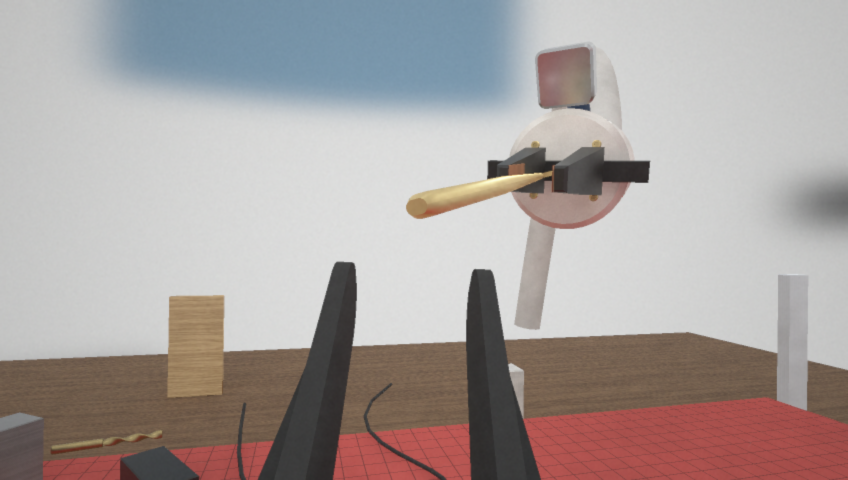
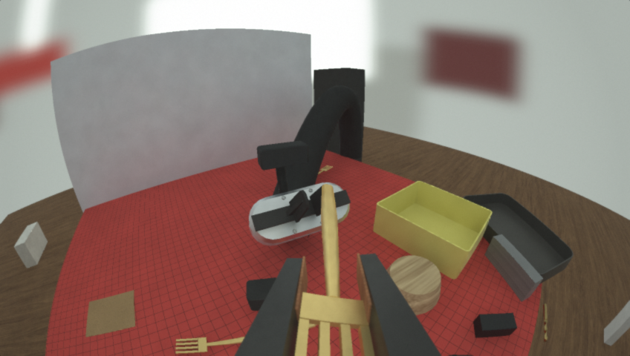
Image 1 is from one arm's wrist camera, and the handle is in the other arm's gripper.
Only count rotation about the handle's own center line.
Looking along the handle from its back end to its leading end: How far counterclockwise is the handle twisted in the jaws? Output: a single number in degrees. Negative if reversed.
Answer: -16
